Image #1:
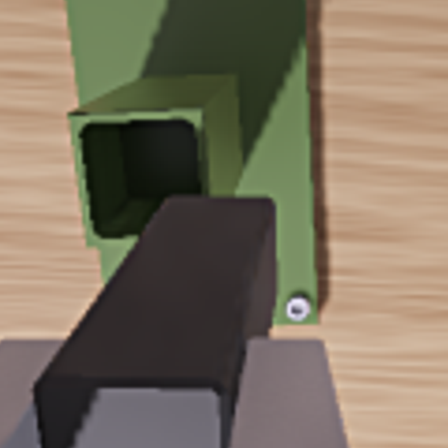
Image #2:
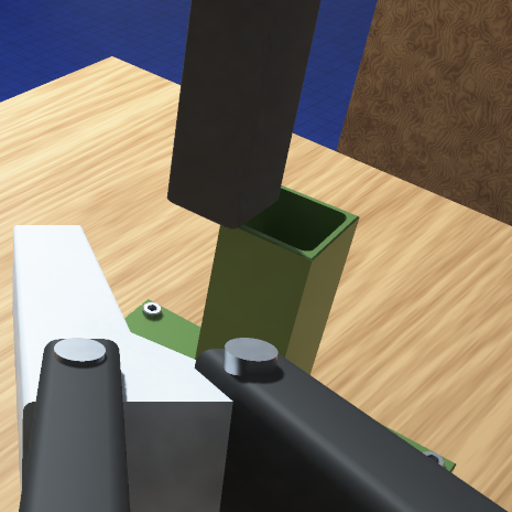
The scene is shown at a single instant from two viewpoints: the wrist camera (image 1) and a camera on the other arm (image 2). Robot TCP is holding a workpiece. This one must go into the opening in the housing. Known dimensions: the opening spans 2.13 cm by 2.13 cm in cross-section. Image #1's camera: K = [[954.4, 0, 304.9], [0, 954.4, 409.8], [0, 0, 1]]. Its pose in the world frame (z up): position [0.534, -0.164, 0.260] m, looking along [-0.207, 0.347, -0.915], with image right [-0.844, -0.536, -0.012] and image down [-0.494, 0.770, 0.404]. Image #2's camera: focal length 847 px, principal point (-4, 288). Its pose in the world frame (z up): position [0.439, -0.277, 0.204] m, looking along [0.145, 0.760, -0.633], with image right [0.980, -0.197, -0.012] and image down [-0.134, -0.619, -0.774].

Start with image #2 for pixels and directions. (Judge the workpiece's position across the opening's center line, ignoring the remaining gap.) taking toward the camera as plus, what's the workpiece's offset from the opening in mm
+8 mm
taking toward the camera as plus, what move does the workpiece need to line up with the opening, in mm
-8 mm
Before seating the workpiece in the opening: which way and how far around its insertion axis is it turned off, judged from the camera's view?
clockwise 3°
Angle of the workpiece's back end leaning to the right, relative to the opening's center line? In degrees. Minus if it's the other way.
-1
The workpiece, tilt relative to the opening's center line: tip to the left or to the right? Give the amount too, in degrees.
right, 1°
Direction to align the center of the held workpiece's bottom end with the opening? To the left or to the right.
right
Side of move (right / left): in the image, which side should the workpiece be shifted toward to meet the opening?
Right
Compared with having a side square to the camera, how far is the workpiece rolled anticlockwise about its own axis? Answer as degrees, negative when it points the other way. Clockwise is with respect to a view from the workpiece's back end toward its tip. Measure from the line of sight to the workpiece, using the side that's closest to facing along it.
-30
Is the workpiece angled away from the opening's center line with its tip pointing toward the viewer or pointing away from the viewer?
toward
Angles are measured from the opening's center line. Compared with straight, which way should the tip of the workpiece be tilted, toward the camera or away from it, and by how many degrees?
Away from the camera, 2°
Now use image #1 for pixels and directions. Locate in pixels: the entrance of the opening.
(142, 179)
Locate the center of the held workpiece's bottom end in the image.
(222, 249)
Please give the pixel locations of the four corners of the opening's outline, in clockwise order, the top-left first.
(77, 122), (195, 117), (205, 234), (93, 239)
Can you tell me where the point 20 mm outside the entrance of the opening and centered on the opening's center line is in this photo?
(122, 202)
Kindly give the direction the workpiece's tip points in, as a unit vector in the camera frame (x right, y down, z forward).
[0.03, -0.43, 0.90]
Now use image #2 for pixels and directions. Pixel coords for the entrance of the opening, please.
(290, 217)
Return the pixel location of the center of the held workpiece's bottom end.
(221, 201)
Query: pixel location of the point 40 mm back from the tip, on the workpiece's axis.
(248, 41)
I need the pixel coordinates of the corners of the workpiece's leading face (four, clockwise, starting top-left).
(168, 201), (212, 174), (275, 201), (232, 230)
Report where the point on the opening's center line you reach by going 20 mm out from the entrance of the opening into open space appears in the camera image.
(308, 147)
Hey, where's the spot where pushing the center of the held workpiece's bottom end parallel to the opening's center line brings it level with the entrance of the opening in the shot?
(217, 223)
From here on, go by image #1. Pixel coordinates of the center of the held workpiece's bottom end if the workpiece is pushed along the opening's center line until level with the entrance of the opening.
(225, 241)
